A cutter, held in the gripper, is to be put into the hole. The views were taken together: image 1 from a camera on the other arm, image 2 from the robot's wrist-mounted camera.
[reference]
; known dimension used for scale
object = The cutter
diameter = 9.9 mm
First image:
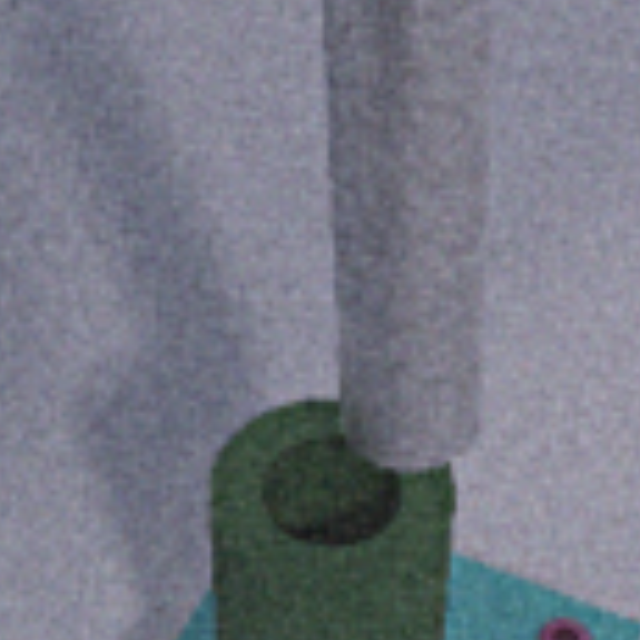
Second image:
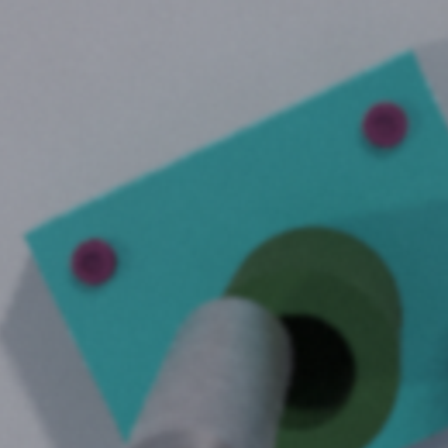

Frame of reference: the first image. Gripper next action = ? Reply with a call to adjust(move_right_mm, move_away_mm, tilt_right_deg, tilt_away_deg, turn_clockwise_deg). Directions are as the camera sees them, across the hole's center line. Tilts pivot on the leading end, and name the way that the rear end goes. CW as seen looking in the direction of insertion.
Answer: adjust(-5.4, -1.5, 3, -3, 0)
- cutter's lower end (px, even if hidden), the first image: (411, 428)
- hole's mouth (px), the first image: (332, 490)
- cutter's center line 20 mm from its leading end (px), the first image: (409, 207)
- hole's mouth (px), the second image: (297, 372)
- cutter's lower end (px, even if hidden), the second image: (232, 353)
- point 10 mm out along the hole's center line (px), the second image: (290, 393)
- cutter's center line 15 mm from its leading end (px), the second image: (217, 400)
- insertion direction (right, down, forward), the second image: [0.00, -0.12, 0.99]
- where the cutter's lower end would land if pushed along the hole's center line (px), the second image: (237, 343)
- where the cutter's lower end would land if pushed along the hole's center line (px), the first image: (408, 476)

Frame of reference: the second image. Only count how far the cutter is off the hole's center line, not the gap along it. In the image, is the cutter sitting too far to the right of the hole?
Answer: No

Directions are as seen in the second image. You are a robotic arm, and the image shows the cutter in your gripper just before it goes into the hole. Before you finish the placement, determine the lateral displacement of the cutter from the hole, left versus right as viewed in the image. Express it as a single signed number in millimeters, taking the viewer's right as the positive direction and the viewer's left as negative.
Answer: -5.1 mm

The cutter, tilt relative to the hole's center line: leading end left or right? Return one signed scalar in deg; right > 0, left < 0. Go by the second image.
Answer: 0

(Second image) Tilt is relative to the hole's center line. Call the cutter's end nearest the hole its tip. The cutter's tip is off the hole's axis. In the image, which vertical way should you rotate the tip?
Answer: Down

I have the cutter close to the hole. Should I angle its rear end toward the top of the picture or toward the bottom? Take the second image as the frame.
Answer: Top
